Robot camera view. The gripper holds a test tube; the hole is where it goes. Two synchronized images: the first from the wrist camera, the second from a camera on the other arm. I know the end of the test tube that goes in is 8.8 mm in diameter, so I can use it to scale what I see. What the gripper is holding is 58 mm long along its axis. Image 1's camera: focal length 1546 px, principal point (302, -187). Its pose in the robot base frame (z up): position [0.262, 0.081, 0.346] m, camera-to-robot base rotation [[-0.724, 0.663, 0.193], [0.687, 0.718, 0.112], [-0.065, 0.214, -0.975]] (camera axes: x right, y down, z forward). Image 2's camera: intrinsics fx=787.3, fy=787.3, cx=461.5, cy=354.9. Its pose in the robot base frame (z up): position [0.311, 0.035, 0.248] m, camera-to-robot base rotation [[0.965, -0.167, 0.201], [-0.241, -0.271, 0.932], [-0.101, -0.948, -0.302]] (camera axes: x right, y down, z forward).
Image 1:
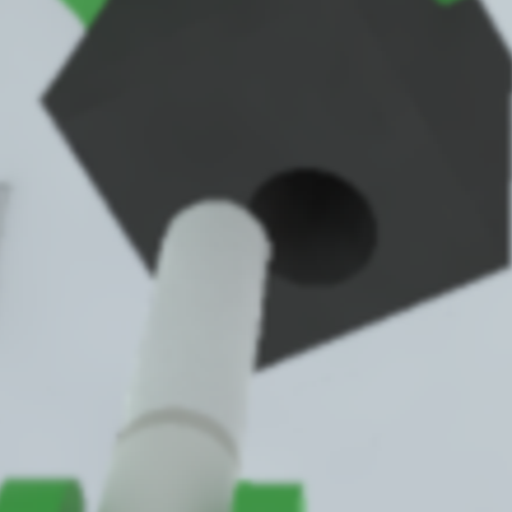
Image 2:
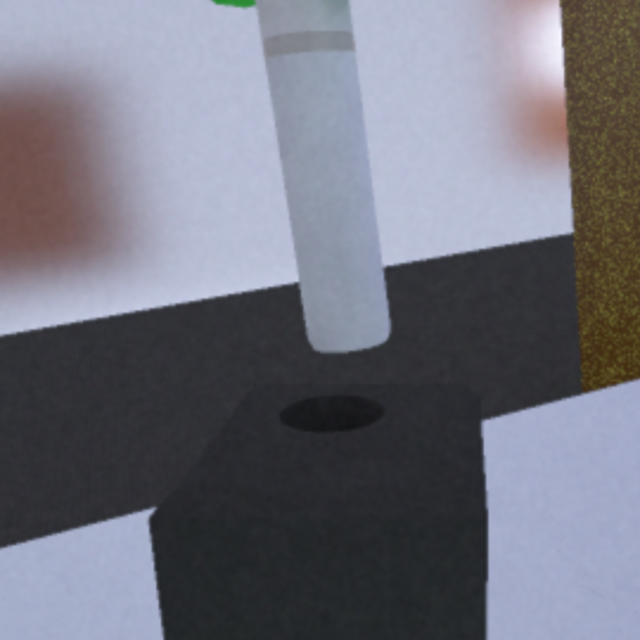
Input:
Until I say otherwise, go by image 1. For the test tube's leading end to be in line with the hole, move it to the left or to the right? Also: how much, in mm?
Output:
Right, 8 mm
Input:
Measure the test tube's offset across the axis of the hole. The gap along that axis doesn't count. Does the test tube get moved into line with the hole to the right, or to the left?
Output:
right
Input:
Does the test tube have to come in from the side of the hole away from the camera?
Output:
No
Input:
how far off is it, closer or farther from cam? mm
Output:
closer, 2 mm
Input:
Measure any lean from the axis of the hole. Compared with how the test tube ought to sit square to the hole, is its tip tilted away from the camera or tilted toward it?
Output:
Away from the camera
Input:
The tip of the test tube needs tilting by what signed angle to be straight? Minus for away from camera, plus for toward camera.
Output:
+3°
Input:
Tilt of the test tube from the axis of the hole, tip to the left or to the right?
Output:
Left
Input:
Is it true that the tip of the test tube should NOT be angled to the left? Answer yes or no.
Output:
yes
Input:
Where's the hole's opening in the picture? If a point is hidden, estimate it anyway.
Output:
(310, 228)
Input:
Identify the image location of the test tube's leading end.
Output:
(217, 243)
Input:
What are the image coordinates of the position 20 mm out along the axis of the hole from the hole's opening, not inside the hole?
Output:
(276, 360)
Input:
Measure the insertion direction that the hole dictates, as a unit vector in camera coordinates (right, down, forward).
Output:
[0.14, -0.28, 0.95]
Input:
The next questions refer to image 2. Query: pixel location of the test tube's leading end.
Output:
(350, 342)
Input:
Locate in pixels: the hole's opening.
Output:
(332, 412)
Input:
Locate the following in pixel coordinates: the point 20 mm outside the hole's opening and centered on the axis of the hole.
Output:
(324, 245)
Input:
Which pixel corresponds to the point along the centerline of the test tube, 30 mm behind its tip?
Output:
(308, 43)
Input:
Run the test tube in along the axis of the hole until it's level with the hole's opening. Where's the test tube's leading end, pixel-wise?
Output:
(354, 435)
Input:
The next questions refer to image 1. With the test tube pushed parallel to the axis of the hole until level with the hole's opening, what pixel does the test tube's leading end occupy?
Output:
(239, 180)
